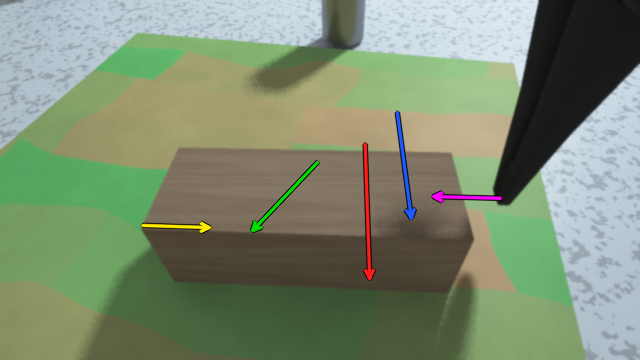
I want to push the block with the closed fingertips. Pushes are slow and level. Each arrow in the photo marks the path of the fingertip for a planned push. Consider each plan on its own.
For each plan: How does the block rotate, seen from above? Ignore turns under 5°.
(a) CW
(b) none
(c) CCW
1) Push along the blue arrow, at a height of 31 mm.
a
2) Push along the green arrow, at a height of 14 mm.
c
